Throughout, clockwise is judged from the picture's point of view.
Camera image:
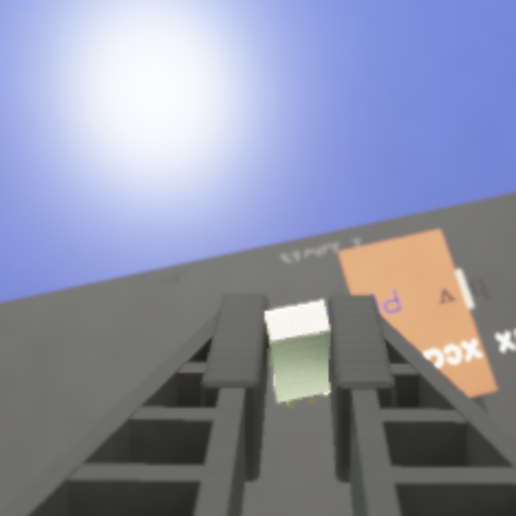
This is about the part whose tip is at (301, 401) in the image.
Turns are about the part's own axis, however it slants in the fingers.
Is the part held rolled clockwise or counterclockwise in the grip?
Counterclockwise
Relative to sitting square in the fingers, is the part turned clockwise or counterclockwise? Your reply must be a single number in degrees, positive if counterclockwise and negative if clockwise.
12
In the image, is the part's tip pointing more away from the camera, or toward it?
Away
